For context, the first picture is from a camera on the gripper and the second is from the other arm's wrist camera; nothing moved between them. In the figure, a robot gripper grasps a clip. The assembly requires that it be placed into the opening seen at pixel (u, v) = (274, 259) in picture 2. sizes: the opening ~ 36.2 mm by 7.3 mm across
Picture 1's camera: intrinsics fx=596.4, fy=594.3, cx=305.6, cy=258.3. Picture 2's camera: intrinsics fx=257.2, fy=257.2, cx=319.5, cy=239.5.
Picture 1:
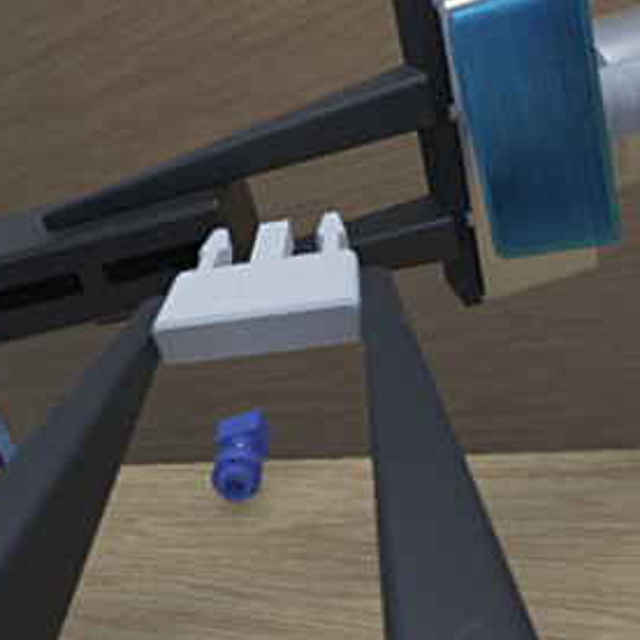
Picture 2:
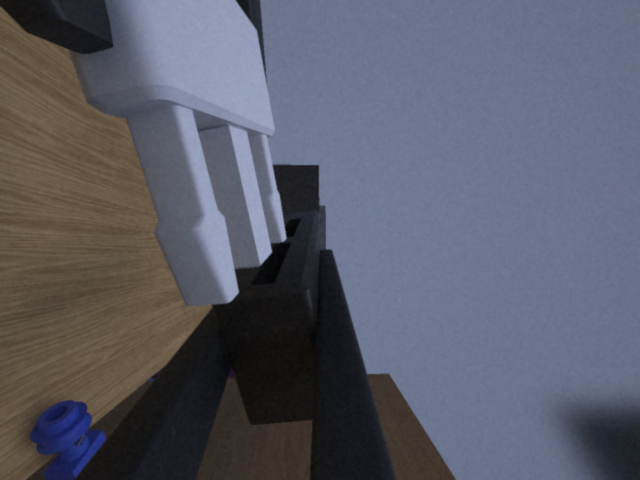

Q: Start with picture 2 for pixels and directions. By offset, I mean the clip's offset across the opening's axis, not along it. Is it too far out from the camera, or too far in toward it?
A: Too far in toward the camera, 36.4 mm.
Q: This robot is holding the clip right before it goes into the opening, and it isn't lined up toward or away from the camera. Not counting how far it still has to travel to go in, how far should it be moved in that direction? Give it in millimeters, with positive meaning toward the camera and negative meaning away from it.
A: -36.4 mm
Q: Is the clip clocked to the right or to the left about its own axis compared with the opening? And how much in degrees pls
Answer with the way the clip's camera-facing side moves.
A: 5 degrees left
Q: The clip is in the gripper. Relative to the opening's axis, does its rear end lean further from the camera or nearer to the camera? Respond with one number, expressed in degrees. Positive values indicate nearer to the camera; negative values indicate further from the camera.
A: -2
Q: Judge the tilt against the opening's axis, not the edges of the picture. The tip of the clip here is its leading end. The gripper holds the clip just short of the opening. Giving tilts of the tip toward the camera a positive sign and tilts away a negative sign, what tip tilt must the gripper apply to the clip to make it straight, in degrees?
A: -2°
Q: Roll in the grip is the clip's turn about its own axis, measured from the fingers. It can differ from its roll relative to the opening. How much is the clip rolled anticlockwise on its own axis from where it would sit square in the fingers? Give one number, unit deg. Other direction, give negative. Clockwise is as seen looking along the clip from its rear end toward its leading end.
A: 0
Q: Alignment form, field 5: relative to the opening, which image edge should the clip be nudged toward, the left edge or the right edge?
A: Right edge
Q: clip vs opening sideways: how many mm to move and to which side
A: 5.9 mm, right
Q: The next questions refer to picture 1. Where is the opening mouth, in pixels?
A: [162, 261]
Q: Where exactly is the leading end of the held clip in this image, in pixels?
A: [277, 233]
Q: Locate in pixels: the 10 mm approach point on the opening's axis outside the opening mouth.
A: [154, 277]
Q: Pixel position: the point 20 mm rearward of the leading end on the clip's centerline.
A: [269, 269]
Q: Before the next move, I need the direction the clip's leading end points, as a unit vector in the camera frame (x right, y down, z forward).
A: [0.04, -0.44, 0.89]
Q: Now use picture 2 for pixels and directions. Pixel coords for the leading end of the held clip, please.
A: [250, 262]
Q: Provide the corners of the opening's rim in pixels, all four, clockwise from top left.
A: [274, 244], [291, 241], [274, 282], [249, 286]
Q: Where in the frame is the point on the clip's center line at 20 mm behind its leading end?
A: [225, 155]
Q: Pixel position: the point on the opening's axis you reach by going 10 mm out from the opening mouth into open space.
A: [268, 232]
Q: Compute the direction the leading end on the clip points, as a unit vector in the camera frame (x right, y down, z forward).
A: [0.15, 0.95, 0.26]
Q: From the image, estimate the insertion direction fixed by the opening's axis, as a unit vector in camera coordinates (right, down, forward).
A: [0.15, 0.94, 0.30]
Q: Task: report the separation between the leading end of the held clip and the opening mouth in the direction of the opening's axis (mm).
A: 14.0
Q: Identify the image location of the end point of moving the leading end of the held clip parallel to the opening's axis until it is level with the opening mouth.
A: [265, 322]
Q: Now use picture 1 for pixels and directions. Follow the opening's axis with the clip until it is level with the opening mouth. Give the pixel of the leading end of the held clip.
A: [279, 213]
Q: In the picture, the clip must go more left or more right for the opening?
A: More left
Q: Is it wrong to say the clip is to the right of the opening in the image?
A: No
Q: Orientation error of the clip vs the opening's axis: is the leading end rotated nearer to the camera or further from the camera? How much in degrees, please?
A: 2 degrees nearer
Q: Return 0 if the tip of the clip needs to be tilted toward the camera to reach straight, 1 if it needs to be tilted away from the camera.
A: 1
